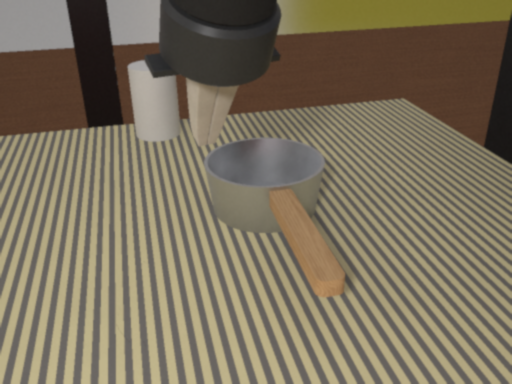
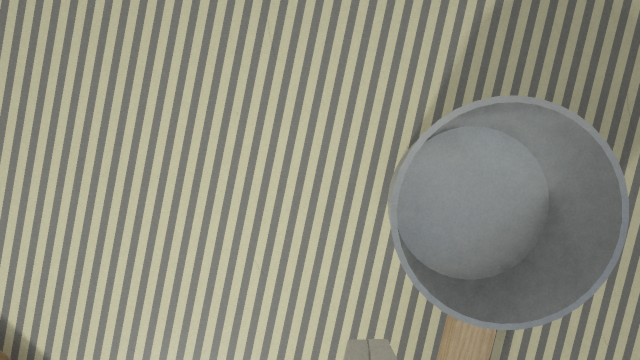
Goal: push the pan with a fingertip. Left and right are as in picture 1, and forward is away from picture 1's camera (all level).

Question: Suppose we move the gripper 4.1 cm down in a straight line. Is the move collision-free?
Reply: Yes
